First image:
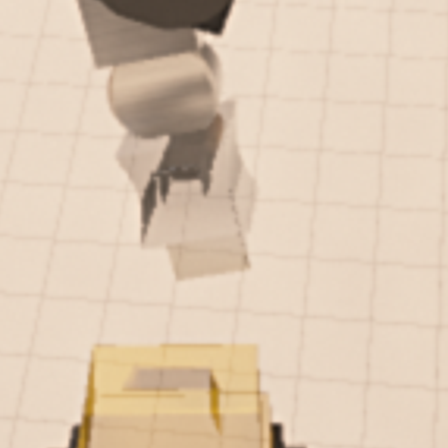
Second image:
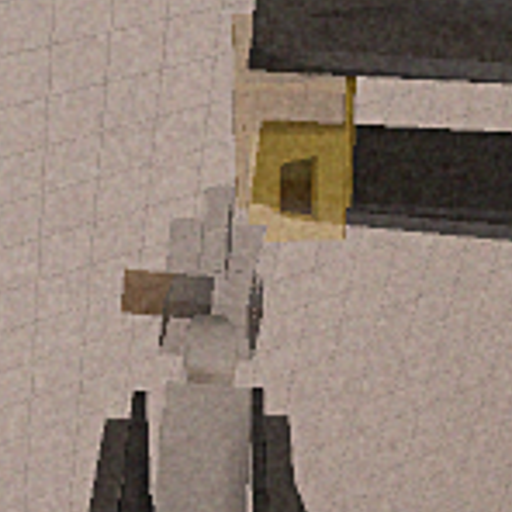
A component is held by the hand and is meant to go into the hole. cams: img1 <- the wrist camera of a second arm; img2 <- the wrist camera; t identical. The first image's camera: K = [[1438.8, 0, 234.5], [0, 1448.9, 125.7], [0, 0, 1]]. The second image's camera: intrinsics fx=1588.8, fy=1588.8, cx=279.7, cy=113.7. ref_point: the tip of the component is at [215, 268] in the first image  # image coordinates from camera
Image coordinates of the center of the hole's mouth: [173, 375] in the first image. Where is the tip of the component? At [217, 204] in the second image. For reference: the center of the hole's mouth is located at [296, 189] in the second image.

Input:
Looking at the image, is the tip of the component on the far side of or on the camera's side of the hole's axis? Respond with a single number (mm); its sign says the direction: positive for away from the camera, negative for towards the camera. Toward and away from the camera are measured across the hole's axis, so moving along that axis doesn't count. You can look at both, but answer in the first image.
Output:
+10.6

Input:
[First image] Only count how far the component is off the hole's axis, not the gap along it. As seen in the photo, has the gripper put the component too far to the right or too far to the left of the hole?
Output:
It has put it too far to the right.

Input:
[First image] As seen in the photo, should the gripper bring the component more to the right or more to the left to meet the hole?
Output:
It should bring it more to the left.

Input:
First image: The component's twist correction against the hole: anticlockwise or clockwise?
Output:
The twist correction is anticlockwise.

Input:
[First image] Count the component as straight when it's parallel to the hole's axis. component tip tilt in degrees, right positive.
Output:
13

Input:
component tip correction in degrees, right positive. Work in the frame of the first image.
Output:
-13

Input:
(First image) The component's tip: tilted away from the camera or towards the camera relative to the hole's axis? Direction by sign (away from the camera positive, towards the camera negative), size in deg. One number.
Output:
-4

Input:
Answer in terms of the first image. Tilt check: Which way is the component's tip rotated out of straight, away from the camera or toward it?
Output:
The tip is rotated 4° toward the camera.
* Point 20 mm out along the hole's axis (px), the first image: [168, 228]
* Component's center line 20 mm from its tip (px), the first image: [175, 121]
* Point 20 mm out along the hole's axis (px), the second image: [302, 293]
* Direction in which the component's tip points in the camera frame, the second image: [0.03, -0.79, 0.61]
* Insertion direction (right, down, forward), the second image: [-0.03, -0.63, 0.77]
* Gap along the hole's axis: 8.2 mm
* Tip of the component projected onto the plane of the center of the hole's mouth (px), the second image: [217, 163]
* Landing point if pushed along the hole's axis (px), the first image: [216, 325]

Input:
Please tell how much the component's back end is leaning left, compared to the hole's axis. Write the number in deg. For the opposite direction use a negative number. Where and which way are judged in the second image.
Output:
+3

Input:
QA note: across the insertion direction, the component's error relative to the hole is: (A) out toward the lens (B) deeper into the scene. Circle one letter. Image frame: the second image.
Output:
A

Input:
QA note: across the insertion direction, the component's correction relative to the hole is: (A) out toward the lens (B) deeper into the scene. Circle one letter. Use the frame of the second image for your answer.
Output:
B
